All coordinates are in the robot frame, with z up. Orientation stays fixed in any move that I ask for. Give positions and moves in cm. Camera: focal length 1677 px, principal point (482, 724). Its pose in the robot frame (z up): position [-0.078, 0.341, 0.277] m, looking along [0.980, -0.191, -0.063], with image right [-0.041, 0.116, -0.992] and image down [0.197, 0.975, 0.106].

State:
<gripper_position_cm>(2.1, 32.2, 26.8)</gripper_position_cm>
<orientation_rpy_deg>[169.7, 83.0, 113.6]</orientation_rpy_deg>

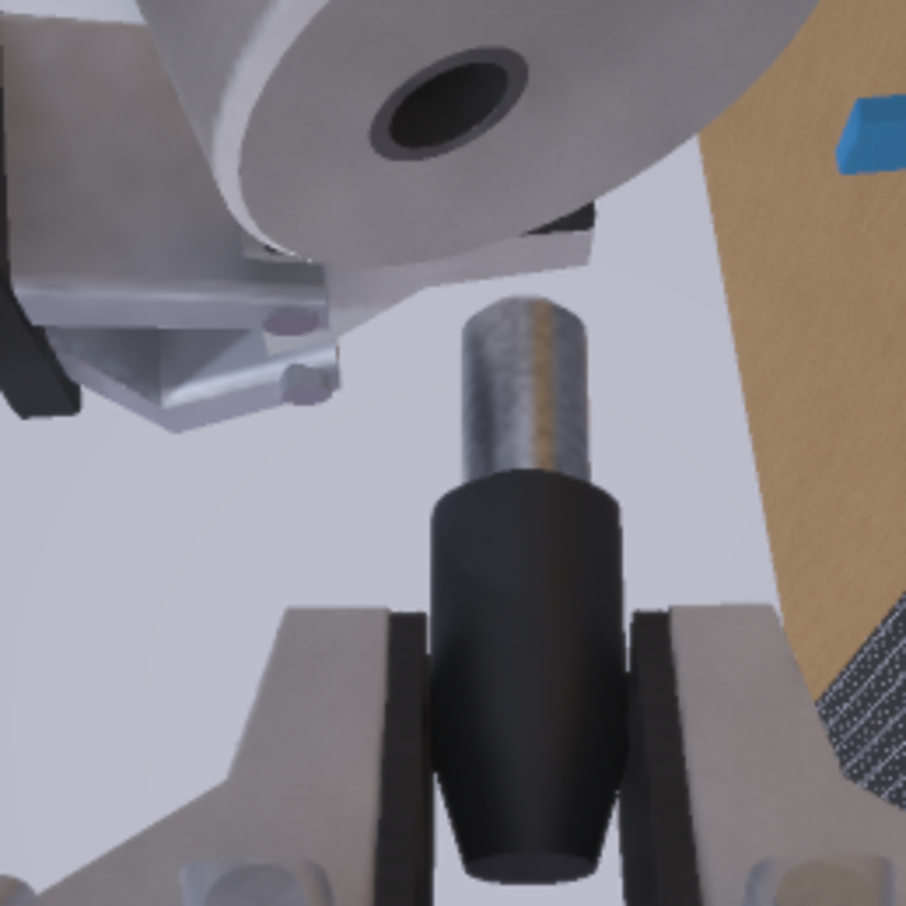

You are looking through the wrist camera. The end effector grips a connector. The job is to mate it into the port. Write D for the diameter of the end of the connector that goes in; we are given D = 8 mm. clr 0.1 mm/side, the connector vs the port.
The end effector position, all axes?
(2.1, 32.2, 26.8)
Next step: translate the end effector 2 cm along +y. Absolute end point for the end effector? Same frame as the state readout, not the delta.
(2.1, 34.2, 26.8)
